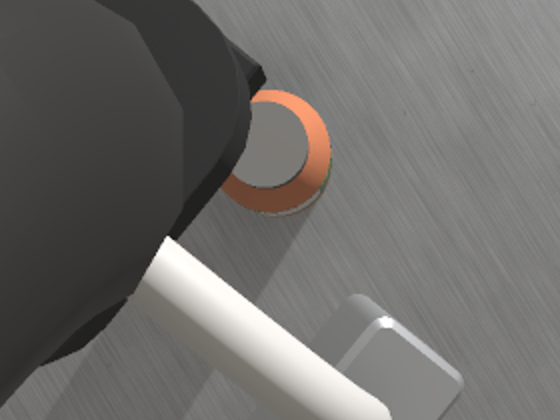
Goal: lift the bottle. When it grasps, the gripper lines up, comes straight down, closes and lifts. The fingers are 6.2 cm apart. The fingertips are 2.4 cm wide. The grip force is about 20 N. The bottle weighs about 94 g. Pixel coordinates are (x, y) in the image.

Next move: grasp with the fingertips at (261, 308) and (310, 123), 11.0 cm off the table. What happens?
A finger hits the bottle on the way in.
